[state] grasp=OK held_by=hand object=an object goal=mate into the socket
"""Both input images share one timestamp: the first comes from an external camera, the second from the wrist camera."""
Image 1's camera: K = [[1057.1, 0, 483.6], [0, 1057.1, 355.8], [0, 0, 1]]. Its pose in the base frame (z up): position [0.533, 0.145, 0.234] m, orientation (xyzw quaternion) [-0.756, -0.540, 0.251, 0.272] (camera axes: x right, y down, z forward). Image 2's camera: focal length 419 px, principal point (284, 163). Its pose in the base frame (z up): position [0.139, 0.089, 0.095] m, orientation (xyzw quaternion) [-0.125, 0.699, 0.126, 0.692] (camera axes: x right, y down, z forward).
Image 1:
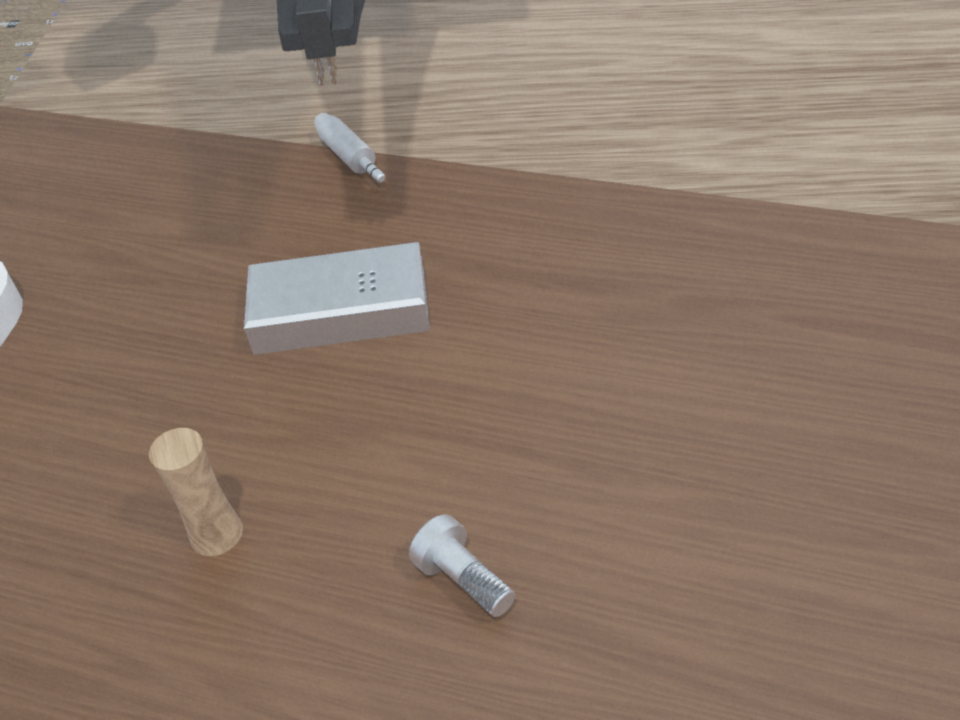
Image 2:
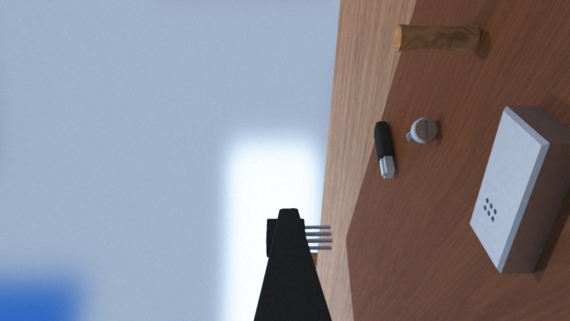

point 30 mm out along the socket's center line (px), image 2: (412, 210)
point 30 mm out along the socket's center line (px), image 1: (350, 206)
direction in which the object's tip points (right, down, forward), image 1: [0.08, 0.68, 0.73]
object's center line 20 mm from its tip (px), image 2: (274, 237)

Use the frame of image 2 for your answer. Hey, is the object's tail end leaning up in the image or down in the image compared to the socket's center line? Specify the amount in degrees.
0 deg
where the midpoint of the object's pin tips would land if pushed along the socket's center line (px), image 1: (366, 249)

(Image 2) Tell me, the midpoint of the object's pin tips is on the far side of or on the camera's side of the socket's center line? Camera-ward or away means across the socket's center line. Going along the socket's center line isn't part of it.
camera's side
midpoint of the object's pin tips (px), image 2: (330, 237)
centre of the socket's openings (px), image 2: (489, 209)

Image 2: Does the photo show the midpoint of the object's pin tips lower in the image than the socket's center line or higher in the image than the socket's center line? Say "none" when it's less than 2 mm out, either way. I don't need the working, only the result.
lower
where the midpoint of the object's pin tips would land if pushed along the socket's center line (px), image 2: (508, 236)
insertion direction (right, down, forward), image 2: [1.00, 0.00, 0.01]
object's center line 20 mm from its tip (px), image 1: (313, 11)
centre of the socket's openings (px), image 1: (367, 281)
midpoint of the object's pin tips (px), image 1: (328, 77)

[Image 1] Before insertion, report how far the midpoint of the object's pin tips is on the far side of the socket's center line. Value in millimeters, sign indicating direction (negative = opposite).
15.3

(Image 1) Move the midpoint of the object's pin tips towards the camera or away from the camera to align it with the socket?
towards
